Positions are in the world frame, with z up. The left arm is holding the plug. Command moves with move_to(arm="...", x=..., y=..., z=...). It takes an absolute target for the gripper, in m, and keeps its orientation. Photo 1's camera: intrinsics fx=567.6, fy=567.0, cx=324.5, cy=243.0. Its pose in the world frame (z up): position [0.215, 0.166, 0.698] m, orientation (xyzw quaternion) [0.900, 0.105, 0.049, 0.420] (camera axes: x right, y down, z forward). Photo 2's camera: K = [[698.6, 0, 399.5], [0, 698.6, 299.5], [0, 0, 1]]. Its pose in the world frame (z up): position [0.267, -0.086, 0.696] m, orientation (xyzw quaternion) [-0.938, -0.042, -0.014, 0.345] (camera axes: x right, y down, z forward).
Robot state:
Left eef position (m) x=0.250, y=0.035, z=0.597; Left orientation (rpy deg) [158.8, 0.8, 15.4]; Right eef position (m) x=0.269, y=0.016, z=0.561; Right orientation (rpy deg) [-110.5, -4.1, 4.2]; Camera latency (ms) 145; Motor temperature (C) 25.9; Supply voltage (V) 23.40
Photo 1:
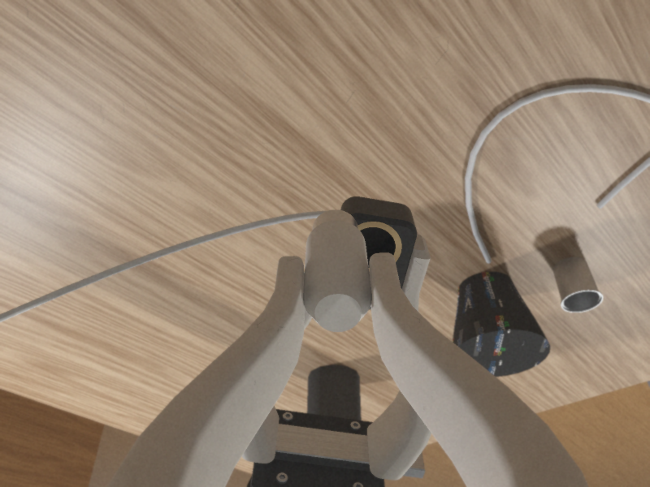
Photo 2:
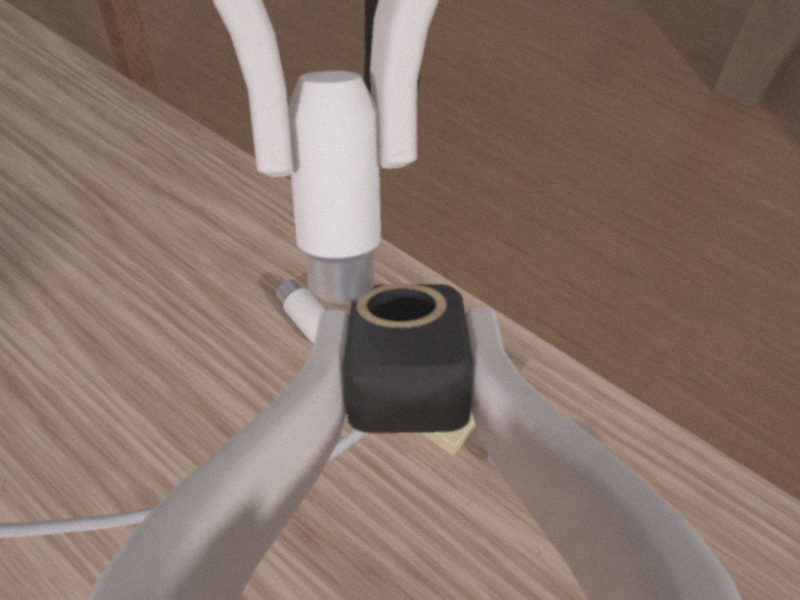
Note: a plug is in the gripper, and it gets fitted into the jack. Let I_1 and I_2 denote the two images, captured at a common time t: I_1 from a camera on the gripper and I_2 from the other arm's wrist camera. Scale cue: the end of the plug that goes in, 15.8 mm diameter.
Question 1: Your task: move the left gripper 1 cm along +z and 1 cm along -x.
move_to(arm="left", x=0.240, y=0.035, z=0.607)
